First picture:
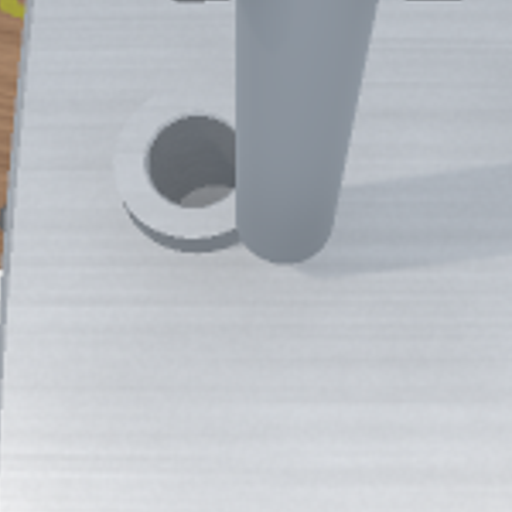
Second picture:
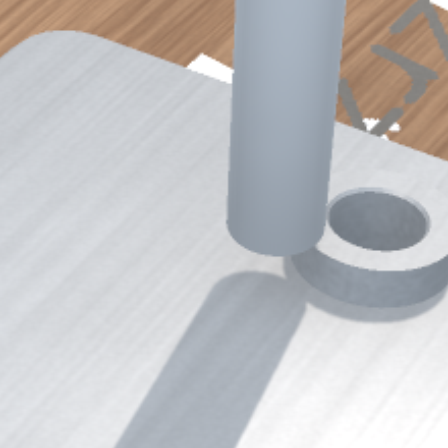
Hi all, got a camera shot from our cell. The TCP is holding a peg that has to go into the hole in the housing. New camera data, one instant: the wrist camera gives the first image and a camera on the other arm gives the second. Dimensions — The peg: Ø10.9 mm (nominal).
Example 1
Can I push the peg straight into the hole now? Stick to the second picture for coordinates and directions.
Not yet. Swing the peg's tail end 3.9° further from the camera, pivoting on its tip. Move the peg 11.3 mm to the right and 6.8 mm further from the camera. Then guide it straight in.
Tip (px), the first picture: (284,217)
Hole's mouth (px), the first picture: (195,159)
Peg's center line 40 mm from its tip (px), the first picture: (300,59)
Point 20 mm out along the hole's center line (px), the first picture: (176,85)
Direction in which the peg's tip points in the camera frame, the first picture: [-0.10, 0.27, 0.96]
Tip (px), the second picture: (275,223)
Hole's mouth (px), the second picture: (378,218)
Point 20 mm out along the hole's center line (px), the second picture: (401,66)
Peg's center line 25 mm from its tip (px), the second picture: (288,32)
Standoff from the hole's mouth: 2.5 mm
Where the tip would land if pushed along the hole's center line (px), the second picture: (273,241)
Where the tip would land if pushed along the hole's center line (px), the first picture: (285,225)
